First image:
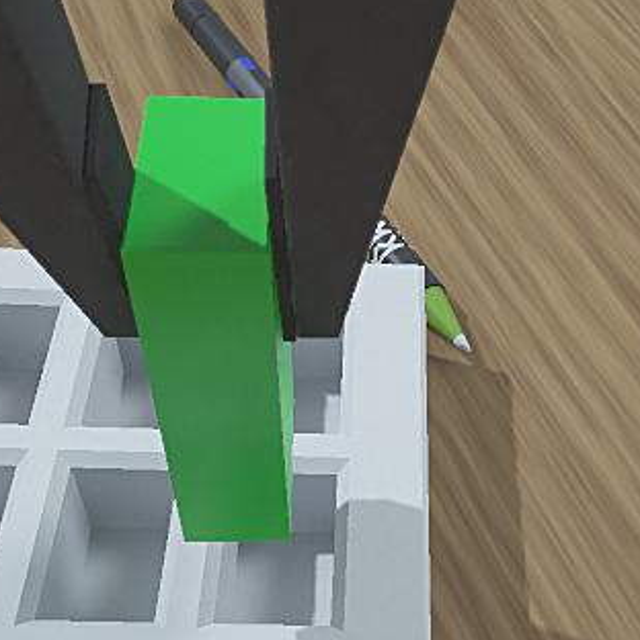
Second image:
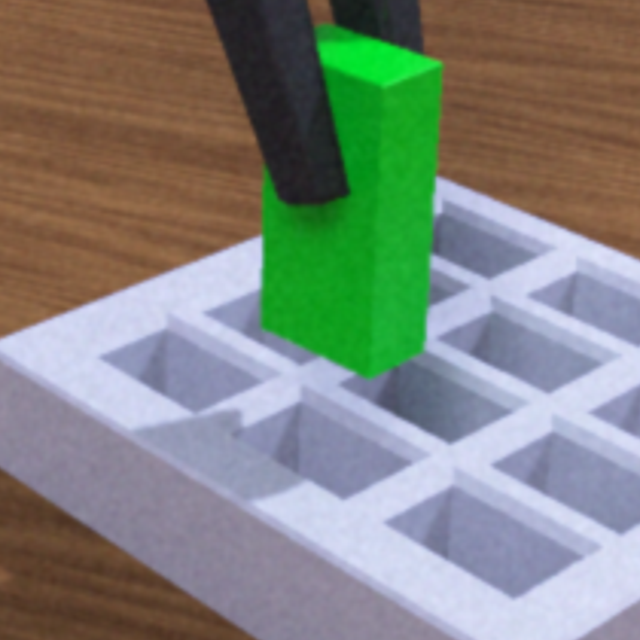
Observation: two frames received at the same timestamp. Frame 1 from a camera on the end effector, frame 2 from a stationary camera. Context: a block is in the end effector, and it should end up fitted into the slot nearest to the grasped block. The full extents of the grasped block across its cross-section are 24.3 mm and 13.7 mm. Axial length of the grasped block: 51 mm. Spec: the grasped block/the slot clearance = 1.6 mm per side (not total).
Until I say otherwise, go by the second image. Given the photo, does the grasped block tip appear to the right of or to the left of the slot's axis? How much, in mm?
2.8 mm right
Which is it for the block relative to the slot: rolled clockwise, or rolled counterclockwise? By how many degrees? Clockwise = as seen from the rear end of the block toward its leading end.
2° counterclockwise
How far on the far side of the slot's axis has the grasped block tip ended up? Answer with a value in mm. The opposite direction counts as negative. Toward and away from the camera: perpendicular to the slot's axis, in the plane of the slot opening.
2.9
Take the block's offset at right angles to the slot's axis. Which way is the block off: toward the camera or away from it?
Away from the camera, 2.9 mm.
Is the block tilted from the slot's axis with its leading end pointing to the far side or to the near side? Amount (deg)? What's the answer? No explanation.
0°
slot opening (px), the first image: [277, 538]
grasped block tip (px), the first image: [242, 469]
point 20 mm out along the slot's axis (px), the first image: [270, 458]
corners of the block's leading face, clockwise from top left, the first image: [198, 402], [294, 402], [290, 542], [184, 543]
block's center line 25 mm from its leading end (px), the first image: [226, 344]
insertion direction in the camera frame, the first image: [-0.07, 0.60, 0.80]
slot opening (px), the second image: [321, 439]
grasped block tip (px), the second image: [341, 340]
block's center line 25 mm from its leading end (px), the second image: [347, 203]
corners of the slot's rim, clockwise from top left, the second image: [228, 424], [300, 391], [415, 454], [343, 491]
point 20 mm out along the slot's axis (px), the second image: [324, 334]
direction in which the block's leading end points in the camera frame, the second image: [-0.01, 0.88, 0.47]
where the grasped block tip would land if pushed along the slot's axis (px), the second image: [338, 430]
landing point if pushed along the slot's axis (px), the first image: [250, 537]
